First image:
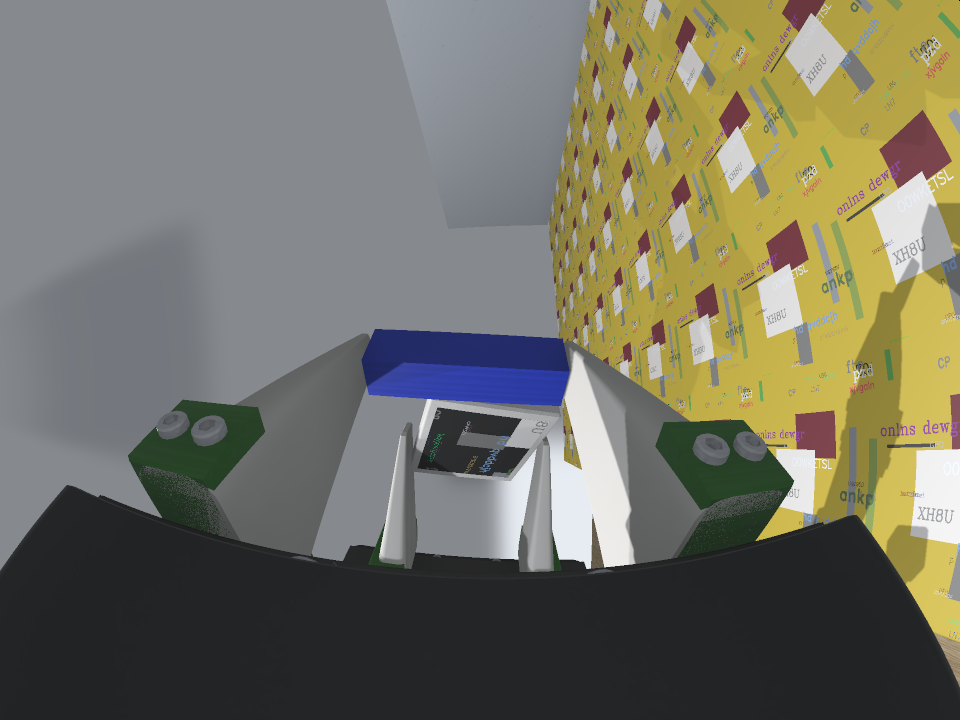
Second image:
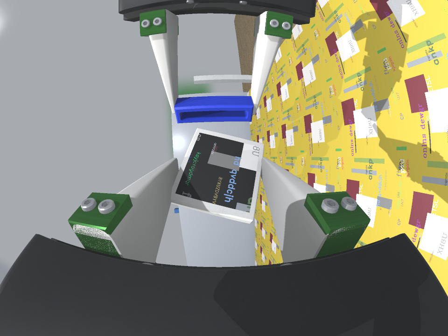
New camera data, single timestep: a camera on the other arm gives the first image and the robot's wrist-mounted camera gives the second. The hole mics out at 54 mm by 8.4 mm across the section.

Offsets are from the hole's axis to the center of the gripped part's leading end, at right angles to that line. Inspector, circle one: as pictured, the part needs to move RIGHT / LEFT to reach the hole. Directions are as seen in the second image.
Left
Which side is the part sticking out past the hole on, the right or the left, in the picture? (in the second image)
right
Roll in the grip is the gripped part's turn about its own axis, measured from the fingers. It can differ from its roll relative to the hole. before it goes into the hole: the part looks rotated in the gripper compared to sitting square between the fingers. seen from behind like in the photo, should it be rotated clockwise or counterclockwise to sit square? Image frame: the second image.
counterclockwise
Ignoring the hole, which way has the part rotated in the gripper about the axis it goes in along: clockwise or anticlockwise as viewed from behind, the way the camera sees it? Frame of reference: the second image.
clockwise
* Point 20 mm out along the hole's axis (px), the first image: (464, 425)
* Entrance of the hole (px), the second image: (213, 115)
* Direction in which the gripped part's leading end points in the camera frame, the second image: [0.23, -0.83, 0.50]
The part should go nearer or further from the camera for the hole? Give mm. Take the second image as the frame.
Nearer, 10.1 mm.
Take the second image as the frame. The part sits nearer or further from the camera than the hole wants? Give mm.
Further, 10.1 mm.
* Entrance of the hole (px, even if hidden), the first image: (465, 386)
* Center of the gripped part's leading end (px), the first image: (499, 400)
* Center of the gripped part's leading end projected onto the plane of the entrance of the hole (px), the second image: (229, 124)
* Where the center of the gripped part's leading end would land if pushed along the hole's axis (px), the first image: (502, 368)
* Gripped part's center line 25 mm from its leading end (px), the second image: (222, 164)
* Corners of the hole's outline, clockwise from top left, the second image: (179, 112), (248, 110), (247, 119), (180, 120)
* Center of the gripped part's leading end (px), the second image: (230, 137)
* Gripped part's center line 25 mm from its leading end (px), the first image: (480, 435)
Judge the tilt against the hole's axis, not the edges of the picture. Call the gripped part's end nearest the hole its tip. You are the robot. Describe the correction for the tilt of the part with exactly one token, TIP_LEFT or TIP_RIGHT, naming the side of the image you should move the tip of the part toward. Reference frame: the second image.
TIP_LEFT
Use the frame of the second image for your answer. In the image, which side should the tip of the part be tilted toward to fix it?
Left
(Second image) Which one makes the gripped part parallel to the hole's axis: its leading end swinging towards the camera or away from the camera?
Away
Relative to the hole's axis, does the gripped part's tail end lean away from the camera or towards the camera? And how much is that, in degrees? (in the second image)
5° away
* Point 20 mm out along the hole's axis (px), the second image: (213, 131)
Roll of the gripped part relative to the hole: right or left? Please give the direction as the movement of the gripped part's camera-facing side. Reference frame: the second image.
Right
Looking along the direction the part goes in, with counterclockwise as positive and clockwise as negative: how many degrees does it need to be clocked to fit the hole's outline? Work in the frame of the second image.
6°
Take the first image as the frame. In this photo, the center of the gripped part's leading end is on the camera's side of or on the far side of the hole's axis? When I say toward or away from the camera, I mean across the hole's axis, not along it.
Far side
